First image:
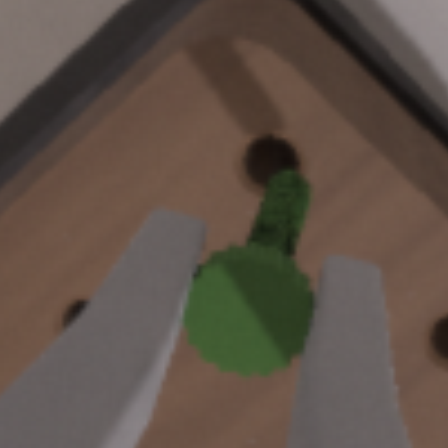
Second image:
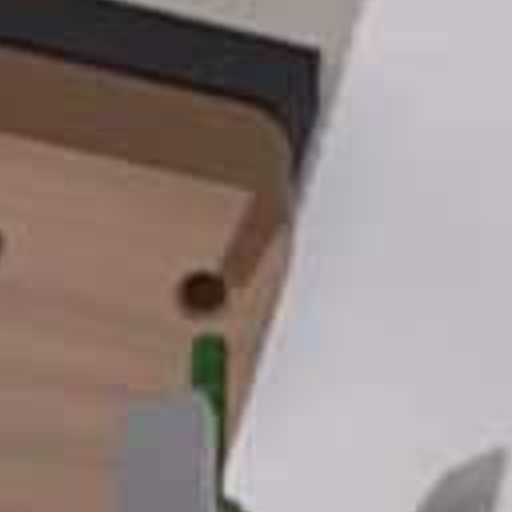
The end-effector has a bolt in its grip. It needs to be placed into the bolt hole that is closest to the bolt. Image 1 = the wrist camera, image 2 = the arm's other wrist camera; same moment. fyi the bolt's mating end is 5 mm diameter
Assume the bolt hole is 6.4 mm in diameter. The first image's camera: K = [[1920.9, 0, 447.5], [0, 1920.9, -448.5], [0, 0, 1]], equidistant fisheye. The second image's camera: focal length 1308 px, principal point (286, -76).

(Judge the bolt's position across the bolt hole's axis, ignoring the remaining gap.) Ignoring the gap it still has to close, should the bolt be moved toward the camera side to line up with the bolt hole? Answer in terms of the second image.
Yes

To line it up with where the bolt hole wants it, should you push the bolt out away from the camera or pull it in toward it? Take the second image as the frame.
Pull in

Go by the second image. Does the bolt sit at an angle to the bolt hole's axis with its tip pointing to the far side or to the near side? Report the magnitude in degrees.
far side, 2 degrees

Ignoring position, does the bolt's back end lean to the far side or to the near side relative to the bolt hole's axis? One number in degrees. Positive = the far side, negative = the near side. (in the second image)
-2

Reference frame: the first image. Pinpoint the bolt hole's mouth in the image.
(270, 164)

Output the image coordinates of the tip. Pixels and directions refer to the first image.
(289, 191)

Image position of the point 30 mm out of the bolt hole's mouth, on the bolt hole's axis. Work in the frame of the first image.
(243, 264)

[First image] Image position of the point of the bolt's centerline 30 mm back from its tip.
(254, 294)

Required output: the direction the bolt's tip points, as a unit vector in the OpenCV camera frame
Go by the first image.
[0.03, 0.00, 1.00]

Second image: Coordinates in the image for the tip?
(209, 348)

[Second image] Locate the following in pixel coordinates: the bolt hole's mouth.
(203, 295)

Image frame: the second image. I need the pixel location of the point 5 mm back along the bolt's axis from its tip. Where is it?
(208, 372)

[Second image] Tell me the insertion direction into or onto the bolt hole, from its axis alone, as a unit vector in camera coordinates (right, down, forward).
[-0.02, -0.32, 0.95]

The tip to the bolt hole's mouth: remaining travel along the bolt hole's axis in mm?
7.4 mm

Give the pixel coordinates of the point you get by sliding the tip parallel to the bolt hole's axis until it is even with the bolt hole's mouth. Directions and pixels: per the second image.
(211, 312)

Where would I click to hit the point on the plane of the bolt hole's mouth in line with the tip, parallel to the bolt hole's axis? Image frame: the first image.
(295, 169)

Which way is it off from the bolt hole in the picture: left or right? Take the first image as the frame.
Right

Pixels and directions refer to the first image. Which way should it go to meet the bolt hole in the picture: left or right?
Left
